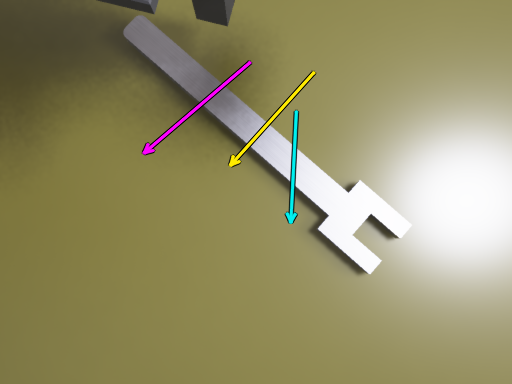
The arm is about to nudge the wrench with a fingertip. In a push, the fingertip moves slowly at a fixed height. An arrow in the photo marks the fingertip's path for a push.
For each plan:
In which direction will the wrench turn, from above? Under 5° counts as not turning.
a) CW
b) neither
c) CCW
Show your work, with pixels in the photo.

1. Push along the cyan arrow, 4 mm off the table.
Center of mass: (269, 145)
Path: (296, 111) to (290, 221)
Looking along the push, its line passes 14 mm left of the center of mass.
Pushing on the left turns it clockwise.
Answer: a
